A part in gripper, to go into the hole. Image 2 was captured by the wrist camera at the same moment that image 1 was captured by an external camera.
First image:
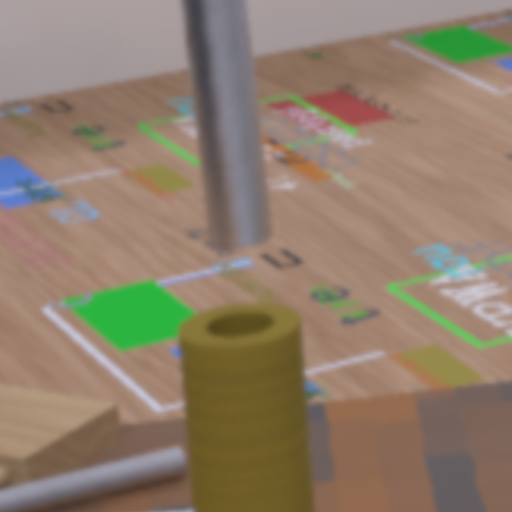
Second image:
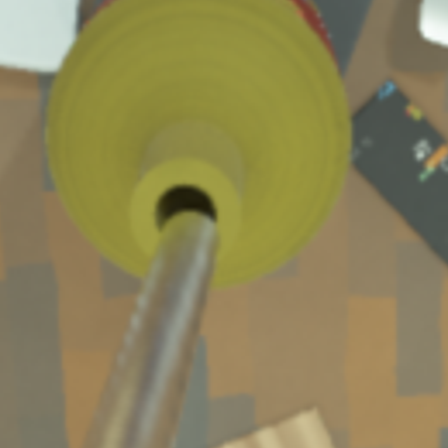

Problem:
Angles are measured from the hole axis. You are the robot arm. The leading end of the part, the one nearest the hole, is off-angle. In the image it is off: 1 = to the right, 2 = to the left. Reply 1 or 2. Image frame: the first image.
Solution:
1
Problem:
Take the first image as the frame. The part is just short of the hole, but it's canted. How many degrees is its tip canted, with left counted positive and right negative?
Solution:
-2.2°
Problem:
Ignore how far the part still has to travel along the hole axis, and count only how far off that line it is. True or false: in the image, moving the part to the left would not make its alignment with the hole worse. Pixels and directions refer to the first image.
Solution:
True
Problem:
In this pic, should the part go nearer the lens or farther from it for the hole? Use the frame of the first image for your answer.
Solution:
Farther
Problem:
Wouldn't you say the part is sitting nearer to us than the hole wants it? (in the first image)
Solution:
Yes
